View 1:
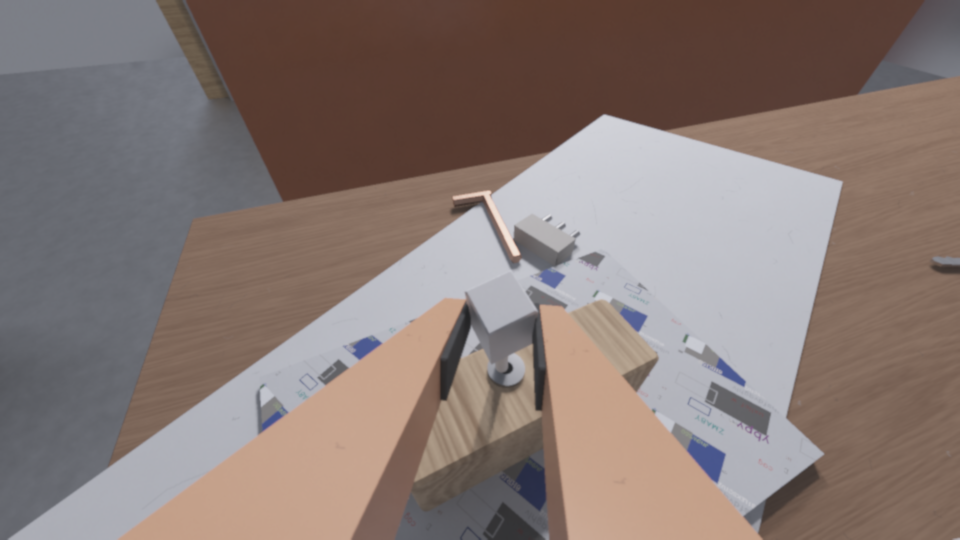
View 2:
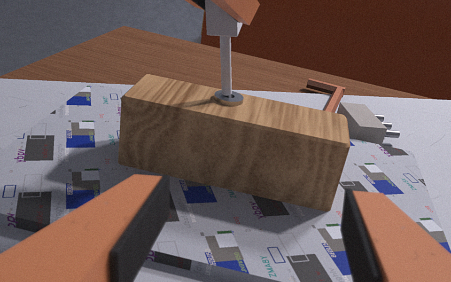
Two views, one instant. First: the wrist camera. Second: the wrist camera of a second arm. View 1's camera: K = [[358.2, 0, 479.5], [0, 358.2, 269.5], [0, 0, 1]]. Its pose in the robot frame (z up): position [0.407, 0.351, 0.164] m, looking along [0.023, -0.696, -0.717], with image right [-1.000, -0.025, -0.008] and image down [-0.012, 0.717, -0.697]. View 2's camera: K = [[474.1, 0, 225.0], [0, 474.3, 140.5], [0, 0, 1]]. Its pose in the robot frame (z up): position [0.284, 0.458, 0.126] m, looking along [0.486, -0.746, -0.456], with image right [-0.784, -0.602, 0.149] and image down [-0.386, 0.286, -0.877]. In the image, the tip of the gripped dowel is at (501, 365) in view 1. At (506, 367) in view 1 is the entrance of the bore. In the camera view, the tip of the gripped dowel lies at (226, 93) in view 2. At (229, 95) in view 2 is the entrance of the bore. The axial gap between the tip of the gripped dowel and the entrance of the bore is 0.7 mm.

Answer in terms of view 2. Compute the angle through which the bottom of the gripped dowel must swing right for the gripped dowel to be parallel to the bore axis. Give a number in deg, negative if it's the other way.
-9
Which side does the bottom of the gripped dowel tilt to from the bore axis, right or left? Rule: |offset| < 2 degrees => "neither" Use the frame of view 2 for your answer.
Right
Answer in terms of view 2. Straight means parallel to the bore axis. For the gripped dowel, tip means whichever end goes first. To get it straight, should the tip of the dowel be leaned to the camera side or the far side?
Lean it 10° to the camera side.
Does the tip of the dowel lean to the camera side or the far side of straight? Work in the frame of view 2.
It leans to the far side, by 10°.
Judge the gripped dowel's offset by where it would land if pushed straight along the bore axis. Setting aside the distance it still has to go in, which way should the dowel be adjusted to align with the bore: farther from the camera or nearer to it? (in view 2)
Nearer
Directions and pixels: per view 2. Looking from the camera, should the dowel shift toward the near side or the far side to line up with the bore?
Near side
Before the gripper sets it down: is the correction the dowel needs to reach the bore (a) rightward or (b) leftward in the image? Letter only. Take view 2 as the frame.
a
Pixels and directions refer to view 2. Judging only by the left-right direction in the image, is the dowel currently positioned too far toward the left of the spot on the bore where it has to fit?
Yes
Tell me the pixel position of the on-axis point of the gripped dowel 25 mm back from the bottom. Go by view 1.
(501, 343)
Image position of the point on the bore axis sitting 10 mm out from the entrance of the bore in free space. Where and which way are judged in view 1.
(507, 353)
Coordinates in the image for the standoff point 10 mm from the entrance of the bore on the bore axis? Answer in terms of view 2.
(232, 75)
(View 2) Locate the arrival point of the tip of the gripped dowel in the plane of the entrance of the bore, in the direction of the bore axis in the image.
(226, 94)
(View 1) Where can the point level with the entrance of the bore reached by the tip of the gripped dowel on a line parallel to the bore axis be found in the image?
(501, 366)
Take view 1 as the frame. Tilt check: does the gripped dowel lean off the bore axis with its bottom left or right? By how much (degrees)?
1 degree right
